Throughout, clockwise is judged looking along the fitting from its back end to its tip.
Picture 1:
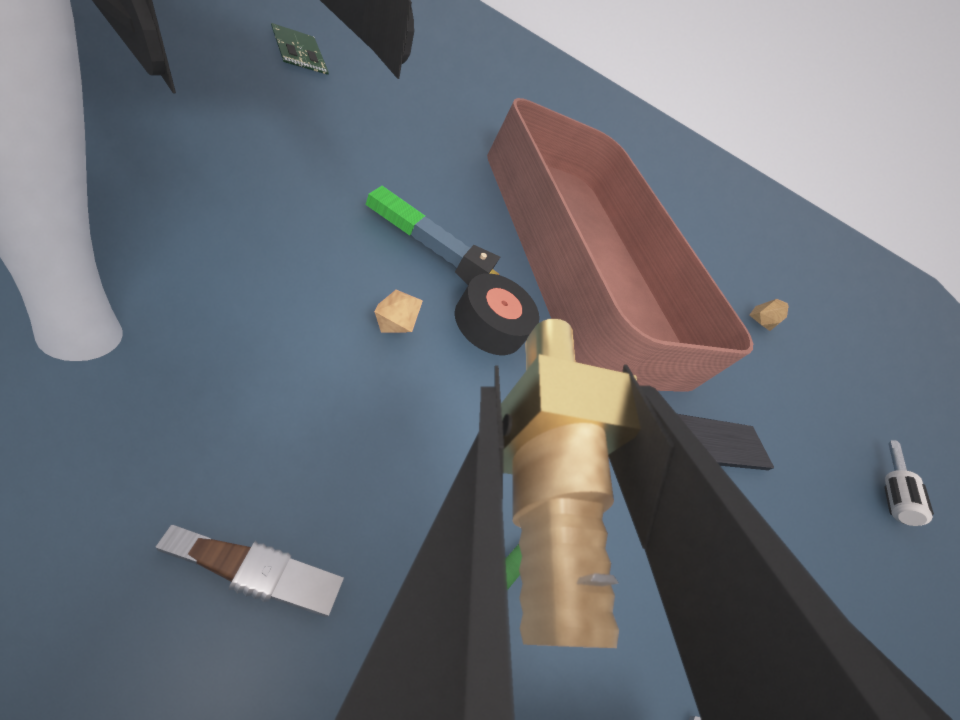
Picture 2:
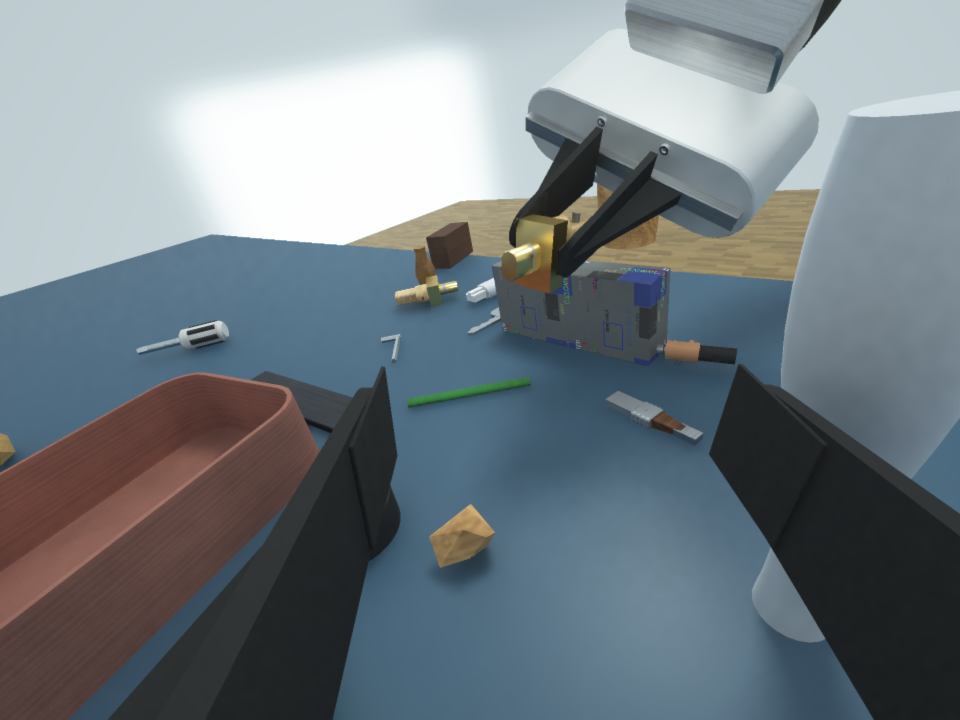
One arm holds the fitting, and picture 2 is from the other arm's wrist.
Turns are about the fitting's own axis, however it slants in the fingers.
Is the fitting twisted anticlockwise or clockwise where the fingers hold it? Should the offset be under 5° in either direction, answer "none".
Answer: Clockwise
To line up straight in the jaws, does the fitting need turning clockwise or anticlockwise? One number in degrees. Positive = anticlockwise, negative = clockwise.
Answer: 18.3
